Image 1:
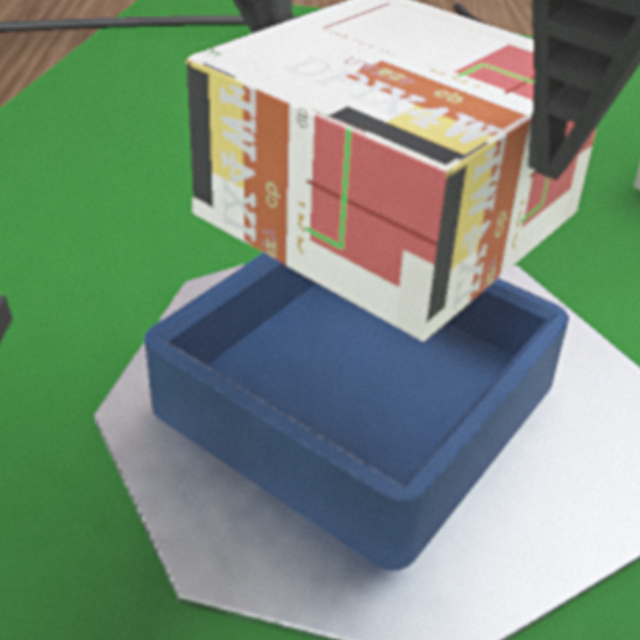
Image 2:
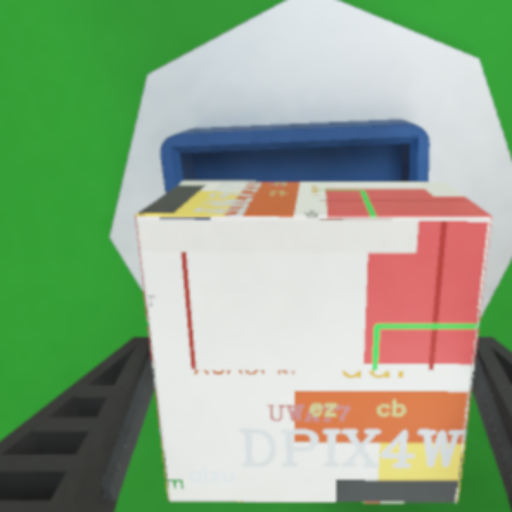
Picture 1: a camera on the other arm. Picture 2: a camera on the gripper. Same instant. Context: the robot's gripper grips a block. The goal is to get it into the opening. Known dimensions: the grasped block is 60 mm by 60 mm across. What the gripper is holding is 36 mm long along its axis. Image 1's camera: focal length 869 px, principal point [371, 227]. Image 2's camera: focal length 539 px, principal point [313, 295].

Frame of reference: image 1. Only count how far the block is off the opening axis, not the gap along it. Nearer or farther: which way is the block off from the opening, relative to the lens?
Nearer
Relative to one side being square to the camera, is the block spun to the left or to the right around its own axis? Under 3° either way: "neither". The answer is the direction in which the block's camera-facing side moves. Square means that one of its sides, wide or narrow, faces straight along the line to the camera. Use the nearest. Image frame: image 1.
Left
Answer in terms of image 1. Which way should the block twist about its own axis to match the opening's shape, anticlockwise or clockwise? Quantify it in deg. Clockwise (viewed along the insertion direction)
Anticlockwise, 2.5°
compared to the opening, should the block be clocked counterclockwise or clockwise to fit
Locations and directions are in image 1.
counterclockwise
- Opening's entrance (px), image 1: [365, 324]
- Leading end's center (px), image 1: [390, 214]
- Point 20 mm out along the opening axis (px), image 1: [370, 258]
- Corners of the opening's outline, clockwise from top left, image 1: [167, 335], [339, 217], [548, 313], [401, 477]
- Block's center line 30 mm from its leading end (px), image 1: [403, 89]
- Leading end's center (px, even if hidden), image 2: [314, 303]
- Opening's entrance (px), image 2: [300, 260]
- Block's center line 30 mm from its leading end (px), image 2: [313, 359]
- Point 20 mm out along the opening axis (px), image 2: [297, 283]
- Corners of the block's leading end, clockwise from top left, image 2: [187, 184], [441, 184], [423, 405], [204, 404]
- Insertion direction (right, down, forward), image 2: [0.01, -0.36, 0.93]
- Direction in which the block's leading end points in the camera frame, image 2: [0.01, -0.36, 0.93]
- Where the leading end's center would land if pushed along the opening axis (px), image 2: [315, 261]
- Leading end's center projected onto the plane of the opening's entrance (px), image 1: [379, 332]
